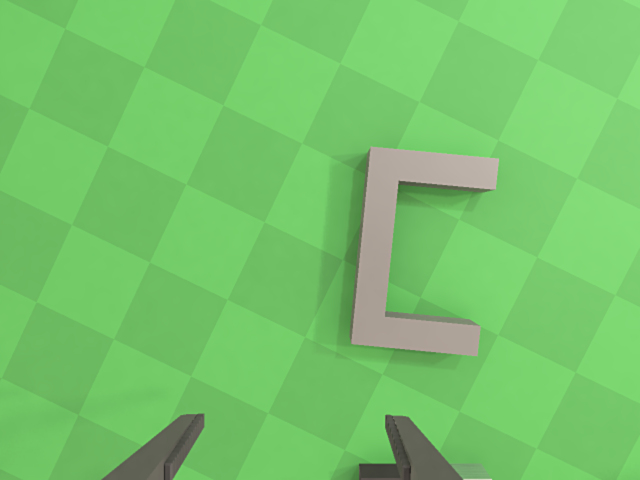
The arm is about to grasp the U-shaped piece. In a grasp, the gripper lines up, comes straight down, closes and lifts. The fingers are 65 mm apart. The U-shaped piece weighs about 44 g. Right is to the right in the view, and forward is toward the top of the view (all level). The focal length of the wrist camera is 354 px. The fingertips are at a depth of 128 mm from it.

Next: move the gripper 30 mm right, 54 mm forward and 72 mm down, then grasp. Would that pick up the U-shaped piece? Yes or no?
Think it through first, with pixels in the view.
Open fingertips: (300, 256) and (416, 256)
Their height above the table: 5 mm
Way in: clear.
The fingers overlap it by 10 mm from their tips.
Width at the pads: 17 mm
Once gripped, the pads press on it about 5° from head-on.
Weight: about 44 g
Center of mass: (404, 249), 18 mm horizontally from the middle of where it's gripped
The pads can hold that.
Answer: Yes
